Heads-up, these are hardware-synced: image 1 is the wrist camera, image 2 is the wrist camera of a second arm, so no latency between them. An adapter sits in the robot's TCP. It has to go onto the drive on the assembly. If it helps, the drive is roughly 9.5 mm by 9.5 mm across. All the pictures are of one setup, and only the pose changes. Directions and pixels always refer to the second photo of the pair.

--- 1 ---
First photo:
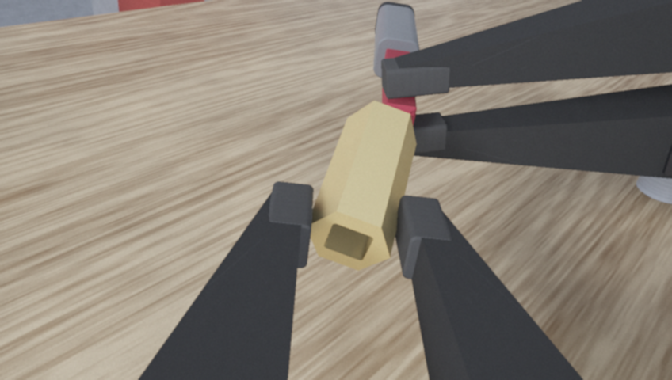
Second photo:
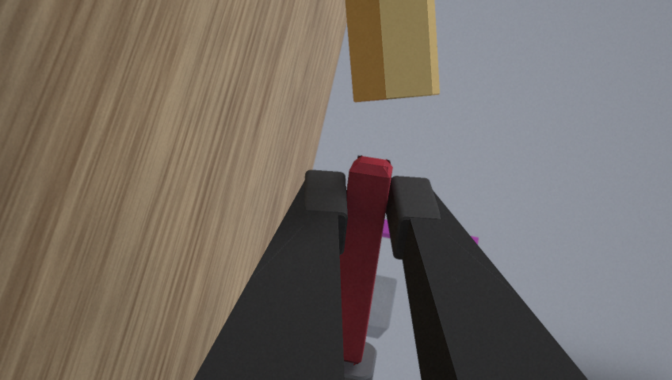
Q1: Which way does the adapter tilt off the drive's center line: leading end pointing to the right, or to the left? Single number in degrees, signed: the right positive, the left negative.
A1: 12.7
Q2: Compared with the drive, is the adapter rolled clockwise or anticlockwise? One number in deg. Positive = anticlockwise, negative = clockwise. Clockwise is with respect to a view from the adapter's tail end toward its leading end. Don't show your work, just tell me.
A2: -9.8
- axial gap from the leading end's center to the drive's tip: 14.0 mm

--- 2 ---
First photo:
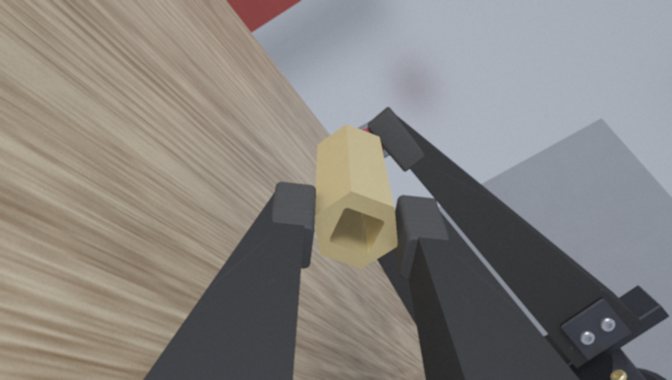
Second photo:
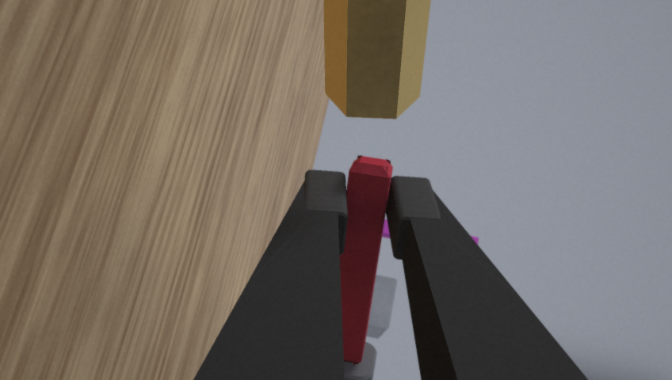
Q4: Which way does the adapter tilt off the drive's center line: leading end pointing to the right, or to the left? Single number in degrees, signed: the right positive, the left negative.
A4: 4.2
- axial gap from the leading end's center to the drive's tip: 14.8 mm

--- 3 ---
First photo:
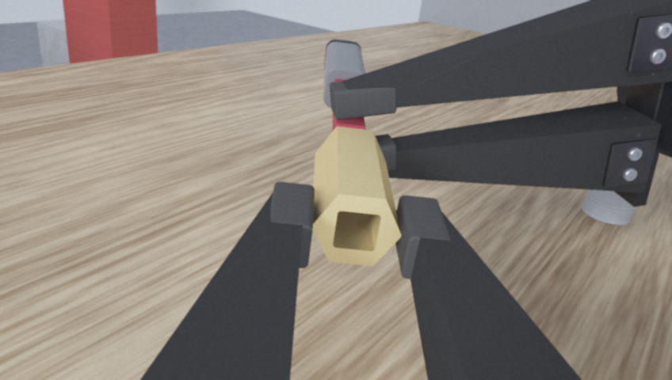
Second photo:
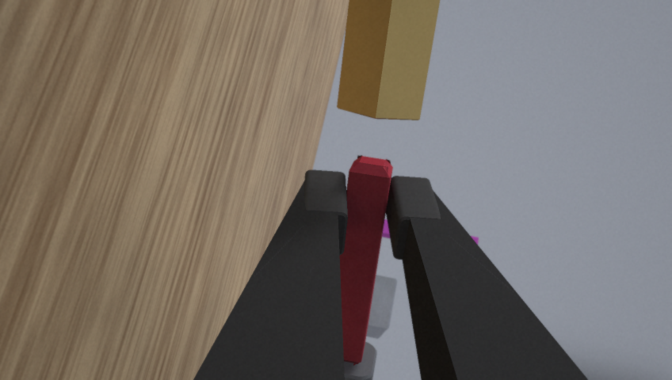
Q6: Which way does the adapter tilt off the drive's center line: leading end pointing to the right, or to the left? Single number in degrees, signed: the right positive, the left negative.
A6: 0.0
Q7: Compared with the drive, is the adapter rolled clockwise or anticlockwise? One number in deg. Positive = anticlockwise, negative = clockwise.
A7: 0.0
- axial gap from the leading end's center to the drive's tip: 11.9 mm

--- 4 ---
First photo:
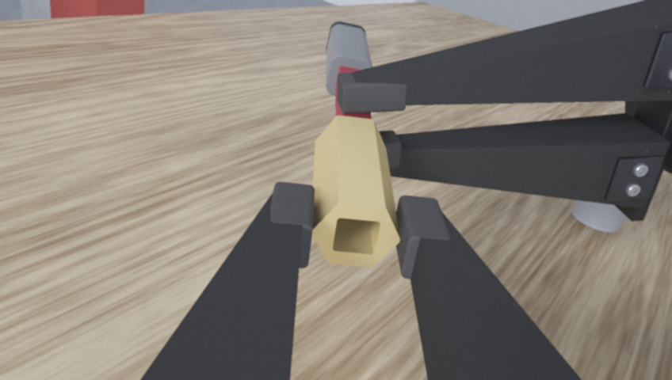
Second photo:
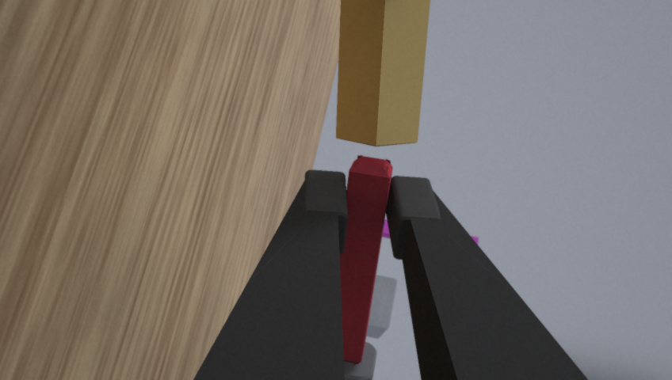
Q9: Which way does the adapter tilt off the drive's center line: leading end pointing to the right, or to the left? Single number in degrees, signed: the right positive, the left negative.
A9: 4.5
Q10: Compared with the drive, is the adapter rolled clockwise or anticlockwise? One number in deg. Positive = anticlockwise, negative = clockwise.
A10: 4.7
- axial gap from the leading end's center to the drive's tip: 5.8 mm

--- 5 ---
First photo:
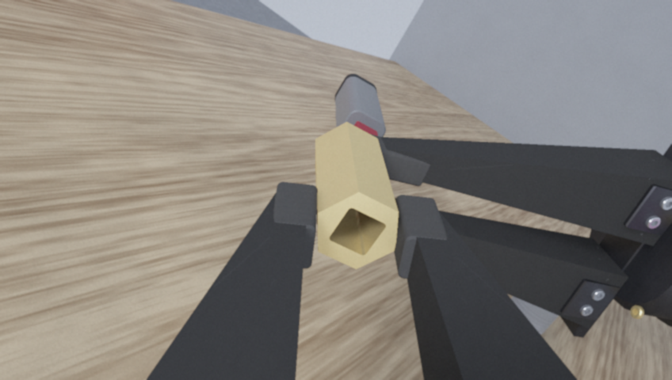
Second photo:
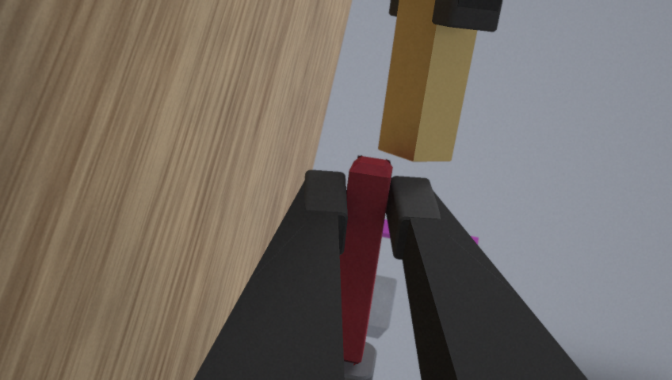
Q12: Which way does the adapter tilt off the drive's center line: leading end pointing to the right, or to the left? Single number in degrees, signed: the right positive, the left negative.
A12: 0.0
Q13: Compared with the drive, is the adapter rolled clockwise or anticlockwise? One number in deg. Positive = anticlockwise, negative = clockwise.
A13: -0.5
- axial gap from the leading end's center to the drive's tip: 0.6 mm

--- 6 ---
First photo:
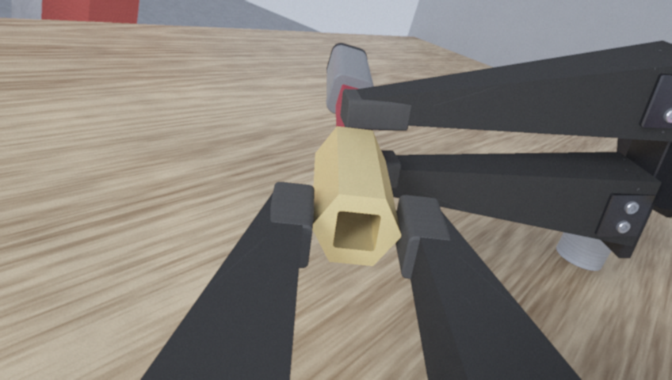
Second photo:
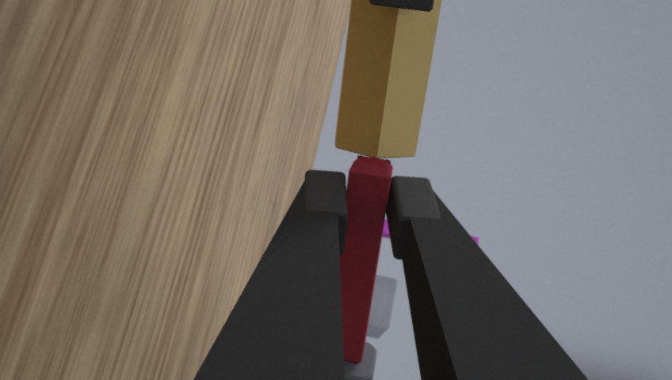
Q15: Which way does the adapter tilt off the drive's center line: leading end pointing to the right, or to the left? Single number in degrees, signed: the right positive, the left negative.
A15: 0.0
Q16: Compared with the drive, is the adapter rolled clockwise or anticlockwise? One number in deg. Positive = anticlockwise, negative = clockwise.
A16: 9.4
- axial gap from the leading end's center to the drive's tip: 3.0 mm
